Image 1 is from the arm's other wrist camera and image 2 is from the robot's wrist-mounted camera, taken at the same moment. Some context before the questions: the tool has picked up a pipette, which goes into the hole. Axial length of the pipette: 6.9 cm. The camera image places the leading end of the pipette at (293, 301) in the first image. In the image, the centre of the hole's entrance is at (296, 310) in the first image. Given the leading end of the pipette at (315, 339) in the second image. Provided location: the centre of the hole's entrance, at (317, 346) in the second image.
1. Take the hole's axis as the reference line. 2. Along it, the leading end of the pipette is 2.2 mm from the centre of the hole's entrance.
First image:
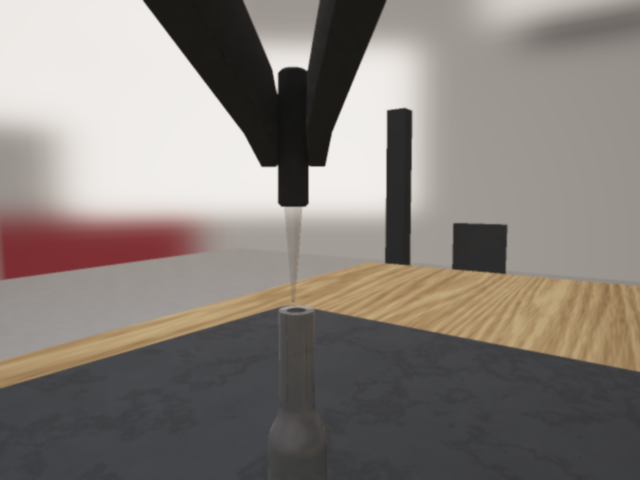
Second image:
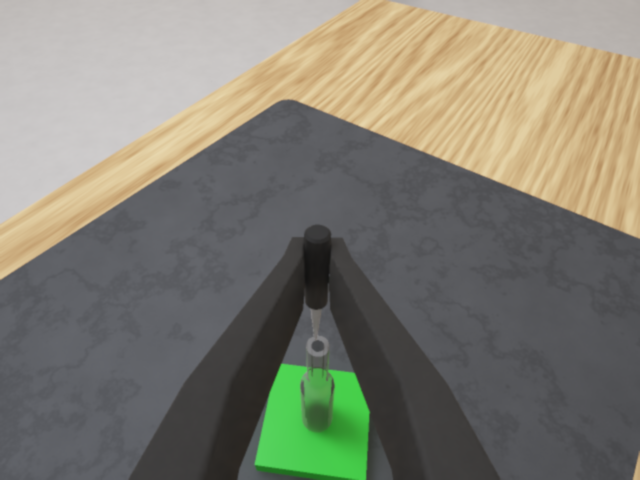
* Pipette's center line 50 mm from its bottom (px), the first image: (293, 136)
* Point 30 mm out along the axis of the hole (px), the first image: (295, 211)
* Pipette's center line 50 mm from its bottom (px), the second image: (317, 268)
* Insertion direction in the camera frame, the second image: [-0.01, 0.68, 0.73]
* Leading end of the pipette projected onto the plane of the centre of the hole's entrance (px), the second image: (315, 342)
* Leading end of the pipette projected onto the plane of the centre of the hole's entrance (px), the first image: (293, 308)
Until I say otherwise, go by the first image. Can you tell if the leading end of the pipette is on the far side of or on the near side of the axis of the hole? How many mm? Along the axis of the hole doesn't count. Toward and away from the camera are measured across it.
Far side, 2 mm
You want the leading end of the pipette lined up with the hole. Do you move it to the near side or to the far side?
Near side
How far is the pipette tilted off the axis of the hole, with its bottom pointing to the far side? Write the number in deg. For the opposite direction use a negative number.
-2
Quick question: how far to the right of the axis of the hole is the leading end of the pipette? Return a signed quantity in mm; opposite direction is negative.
-1
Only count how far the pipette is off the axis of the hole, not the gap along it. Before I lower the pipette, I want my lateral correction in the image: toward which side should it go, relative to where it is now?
The right.
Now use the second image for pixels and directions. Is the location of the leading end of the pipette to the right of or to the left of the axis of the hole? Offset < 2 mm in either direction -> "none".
none
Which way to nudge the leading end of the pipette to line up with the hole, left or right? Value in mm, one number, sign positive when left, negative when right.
-1
